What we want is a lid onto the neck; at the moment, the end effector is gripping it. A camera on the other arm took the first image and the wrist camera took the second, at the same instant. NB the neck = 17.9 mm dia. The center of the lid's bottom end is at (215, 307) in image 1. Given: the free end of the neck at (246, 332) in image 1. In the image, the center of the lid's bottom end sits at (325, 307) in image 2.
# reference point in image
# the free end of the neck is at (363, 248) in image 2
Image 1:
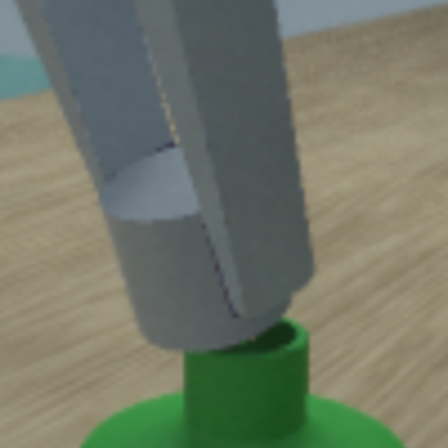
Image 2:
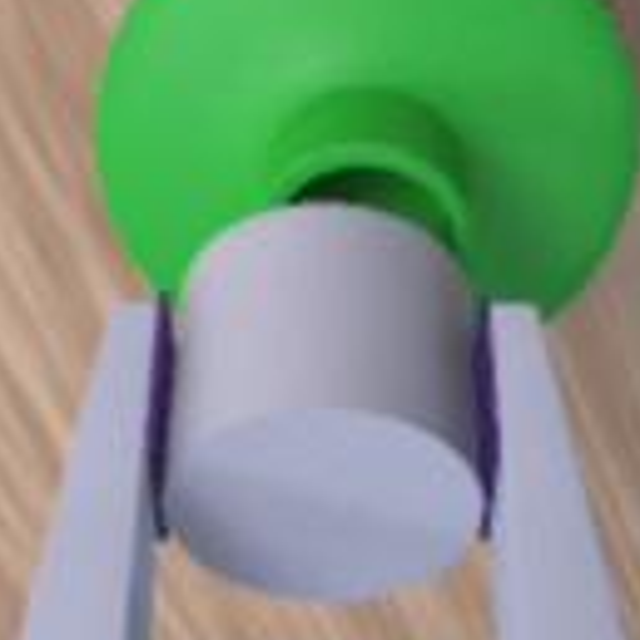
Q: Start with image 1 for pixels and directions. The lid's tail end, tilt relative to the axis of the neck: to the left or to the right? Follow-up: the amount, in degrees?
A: left, 13°

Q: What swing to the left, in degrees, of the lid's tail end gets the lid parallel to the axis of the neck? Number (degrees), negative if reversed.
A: -13

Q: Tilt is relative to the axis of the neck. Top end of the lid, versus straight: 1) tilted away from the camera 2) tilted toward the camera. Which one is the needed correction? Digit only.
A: 1

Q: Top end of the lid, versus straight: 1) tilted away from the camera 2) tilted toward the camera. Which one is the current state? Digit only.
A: 2

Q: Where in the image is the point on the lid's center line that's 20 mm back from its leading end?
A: (181, 180)

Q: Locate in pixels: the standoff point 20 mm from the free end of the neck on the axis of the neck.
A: (249, 193)

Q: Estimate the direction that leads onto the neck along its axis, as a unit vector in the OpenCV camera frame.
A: [-0.01, 0.94, 0.35]

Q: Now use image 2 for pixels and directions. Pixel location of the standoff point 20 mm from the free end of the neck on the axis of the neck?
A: (359, 379)

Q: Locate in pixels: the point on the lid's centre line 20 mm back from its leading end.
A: (322, 509)

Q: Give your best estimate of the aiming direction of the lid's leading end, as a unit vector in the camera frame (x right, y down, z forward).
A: [-0.03, -0.62, 0.78]

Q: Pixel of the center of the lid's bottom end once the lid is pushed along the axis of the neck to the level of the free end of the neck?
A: (327, 286)

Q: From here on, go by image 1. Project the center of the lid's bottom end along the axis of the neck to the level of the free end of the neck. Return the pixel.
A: (215, 331)
